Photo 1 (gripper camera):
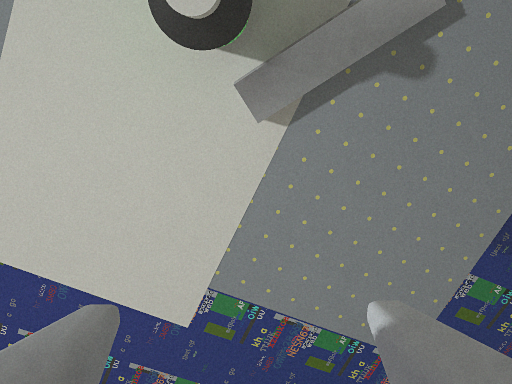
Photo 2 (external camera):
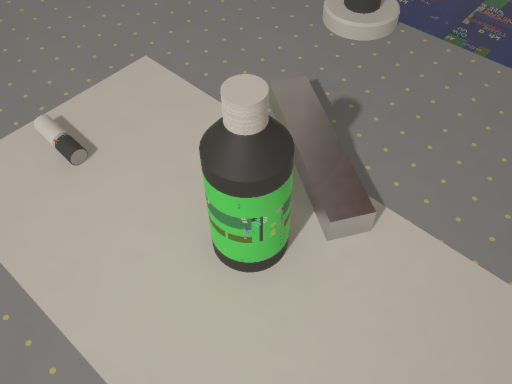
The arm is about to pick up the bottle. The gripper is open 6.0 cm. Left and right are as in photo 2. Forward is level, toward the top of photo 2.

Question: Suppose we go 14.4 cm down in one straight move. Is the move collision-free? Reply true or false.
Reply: true
